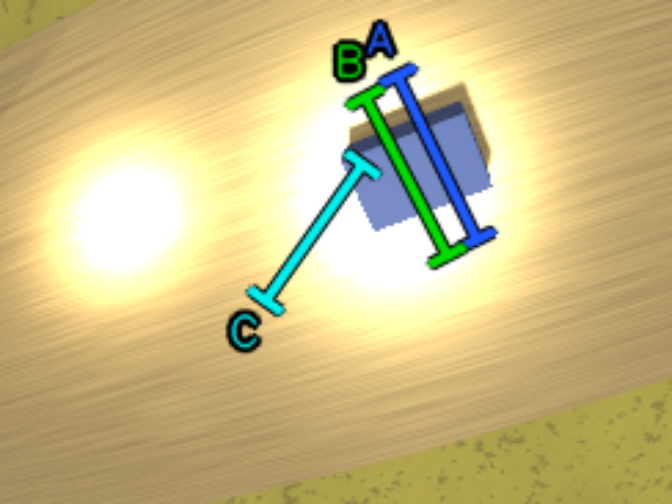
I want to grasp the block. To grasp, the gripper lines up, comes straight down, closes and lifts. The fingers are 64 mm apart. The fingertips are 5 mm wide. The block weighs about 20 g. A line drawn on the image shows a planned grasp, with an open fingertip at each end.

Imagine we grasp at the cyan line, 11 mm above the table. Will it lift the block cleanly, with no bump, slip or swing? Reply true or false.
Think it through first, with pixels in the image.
Open fingertips: (265, 300) and (362, 164)
Way in: a finger hits the block at (356, 164).
Answer: false
